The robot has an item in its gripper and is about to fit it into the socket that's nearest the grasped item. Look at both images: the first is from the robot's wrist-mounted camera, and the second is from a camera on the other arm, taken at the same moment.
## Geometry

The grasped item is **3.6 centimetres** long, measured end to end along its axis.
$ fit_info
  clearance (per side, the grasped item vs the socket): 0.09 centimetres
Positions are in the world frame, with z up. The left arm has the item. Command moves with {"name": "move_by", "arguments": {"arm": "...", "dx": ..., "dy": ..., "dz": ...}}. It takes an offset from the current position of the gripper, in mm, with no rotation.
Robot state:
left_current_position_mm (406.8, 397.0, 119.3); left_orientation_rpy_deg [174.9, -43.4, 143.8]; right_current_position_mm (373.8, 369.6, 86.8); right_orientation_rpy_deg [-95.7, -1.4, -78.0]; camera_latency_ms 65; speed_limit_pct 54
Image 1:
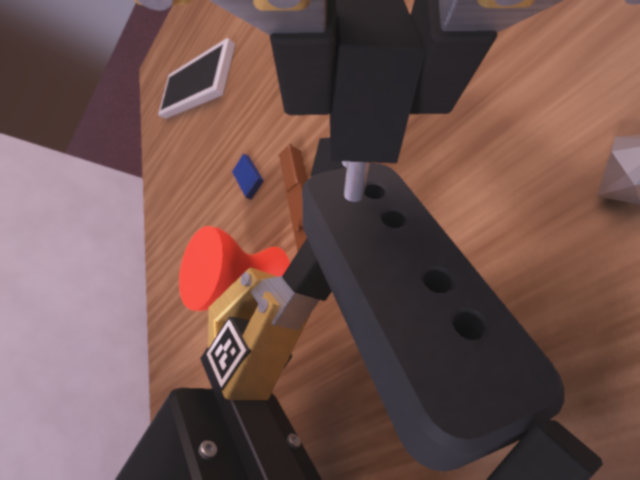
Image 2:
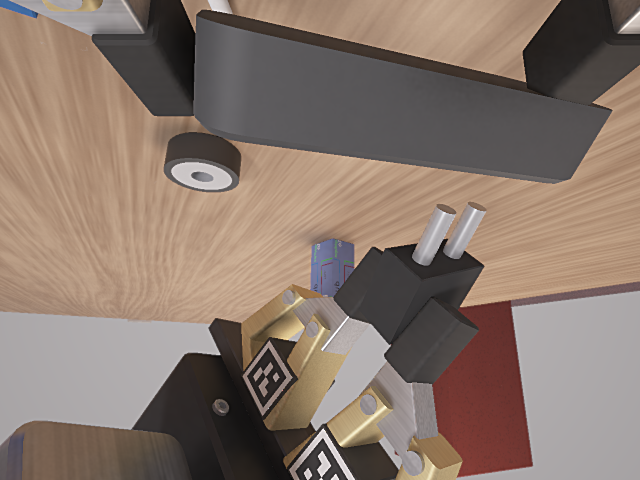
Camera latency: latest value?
65 ms
